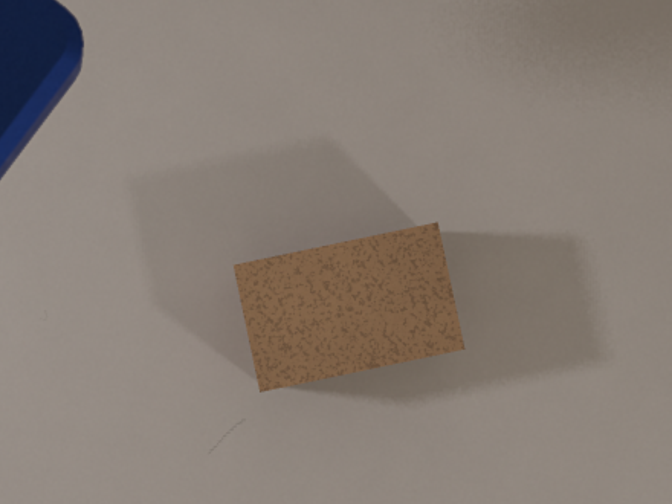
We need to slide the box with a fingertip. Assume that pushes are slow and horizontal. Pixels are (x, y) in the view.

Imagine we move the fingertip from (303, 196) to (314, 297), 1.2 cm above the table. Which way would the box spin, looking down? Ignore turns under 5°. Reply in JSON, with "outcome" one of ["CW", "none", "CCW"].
{"outcome": "CCW"}
